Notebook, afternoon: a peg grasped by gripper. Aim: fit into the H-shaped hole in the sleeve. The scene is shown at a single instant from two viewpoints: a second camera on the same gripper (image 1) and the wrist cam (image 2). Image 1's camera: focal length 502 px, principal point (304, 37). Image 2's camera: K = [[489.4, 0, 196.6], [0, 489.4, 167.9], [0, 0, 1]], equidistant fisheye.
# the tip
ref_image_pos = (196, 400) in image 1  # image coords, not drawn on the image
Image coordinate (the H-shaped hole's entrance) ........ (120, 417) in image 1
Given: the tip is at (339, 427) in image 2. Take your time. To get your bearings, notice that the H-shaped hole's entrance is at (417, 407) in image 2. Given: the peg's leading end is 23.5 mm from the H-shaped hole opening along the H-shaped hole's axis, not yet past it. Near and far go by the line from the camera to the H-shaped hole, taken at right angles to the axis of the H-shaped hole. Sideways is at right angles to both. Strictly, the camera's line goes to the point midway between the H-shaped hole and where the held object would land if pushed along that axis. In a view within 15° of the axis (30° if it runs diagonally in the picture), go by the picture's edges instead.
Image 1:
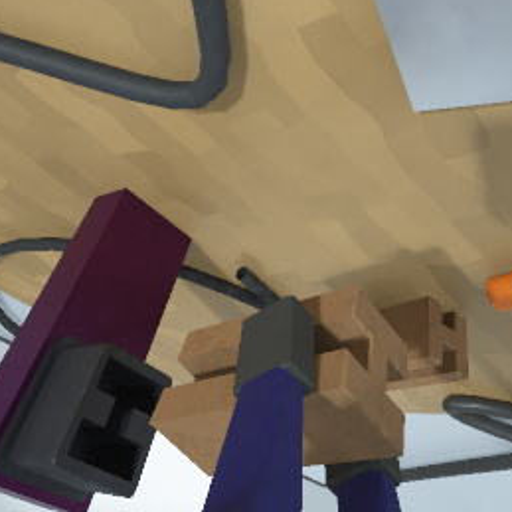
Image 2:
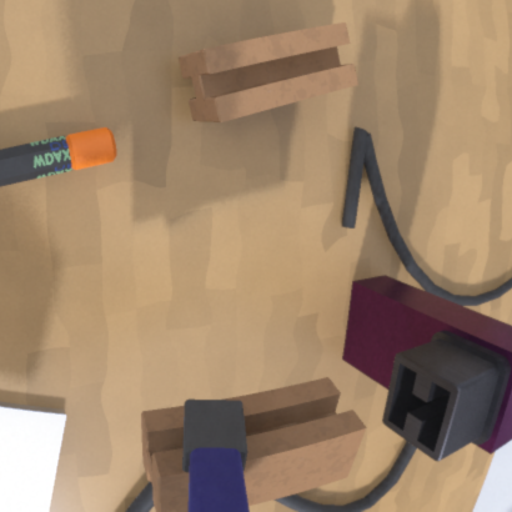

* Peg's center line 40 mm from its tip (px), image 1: (352, 369)
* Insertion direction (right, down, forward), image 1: [-0.80, 0.34, 0.49]
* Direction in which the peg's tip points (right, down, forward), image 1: [-0.79, 0.44, 0.42]
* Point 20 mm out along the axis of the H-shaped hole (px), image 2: (359, 431)
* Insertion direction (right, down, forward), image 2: [0.93, -0.01, 0.38]
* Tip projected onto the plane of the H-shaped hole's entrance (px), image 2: (408, 401)
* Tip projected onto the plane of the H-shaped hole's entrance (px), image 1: (127, 399)

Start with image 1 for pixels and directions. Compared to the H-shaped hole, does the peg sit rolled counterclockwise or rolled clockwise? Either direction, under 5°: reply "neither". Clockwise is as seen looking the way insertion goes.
Clockwise

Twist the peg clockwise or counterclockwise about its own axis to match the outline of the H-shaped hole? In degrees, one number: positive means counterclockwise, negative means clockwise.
12

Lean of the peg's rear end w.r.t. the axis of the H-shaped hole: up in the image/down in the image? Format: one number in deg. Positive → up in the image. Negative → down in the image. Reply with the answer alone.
7

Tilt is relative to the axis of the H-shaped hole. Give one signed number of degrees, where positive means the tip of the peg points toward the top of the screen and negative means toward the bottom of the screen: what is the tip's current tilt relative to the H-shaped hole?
-7

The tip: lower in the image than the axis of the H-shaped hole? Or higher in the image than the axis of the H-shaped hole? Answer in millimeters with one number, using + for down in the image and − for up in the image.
-3.4

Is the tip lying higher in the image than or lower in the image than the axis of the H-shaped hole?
Higher

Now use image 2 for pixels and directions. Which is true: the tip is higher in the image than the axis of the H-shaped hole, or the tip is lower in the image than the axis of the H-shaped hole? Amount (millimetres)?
Higher, 2.6 mm

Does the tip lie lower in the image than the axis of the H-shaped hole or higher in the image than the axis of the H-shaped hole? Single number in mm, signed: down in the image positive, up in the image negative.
-2.6
